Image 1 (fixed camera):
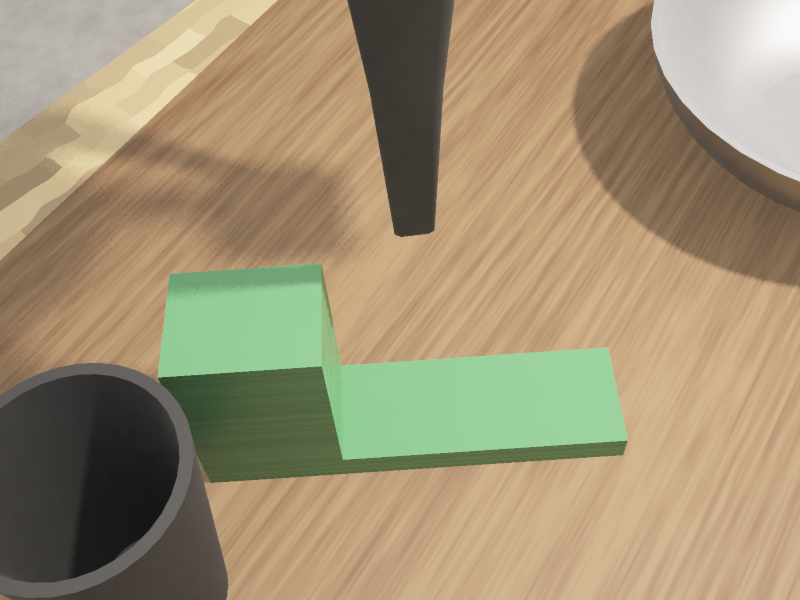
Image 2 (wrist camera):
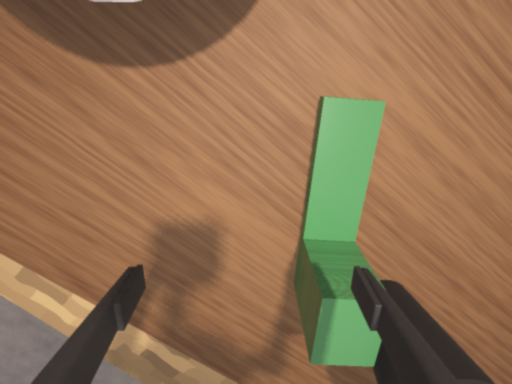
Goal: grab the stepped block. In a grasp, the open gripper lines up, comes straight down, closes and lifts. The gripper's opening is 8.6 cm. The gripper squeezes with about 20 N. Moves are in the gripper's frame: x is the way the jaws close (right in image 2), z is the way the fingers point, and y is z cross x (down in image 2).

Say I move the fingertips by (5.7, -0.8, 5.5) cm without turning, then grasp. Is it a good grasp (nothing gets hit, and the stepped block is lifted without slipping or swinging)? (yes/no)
no

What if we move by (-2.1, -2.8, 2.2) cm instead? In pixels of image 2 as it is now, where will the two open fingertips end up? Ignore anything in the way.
(105, 193) and (297, 195)

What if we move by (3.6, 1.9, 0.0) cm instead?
(232, 311) and (427, 312)

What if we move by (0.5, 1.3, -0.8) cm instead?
(155, 314) and (365, 315)

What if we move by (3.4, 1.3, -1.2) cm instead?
(226, 324) and (442, 324)
